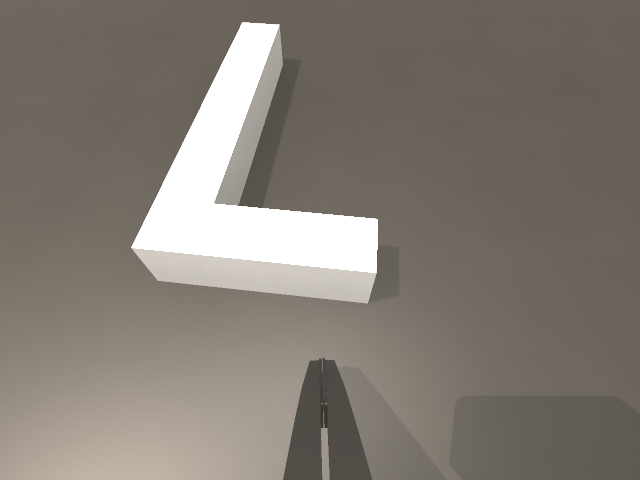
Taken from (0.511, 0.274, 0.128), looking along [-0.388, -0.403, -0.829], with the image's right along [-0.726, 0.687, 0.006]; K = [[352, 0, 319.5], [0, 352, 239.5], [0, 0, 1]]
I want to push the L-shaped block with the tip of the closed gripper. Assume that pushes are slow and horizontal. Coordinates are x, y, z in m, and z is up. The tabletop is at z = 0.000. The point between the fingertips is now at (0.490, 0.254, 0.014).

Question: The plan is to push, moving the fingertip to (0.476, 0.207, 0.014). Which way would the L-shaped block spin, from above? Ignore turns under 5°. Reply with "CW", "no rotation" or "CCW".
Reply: no rotation
